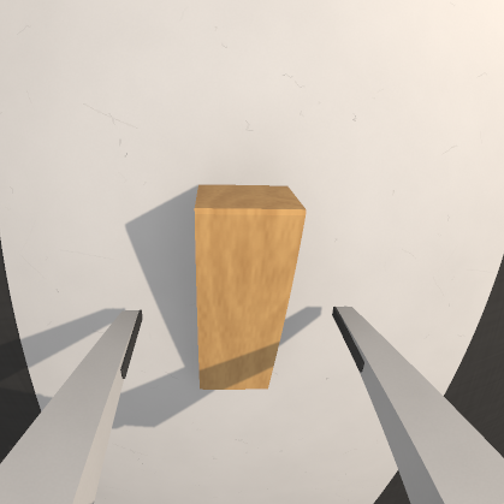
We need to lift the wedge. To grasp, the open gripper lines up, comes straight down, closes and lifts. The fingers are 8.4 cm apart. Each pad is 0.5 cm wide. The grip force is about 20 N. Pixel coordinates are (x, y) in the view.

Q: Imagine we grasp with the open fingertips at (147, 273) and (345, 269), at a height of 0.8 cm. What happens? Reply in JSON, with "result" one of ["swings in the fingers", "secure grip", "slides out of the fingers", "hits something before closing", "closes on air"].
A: {"result": "secure grip"}
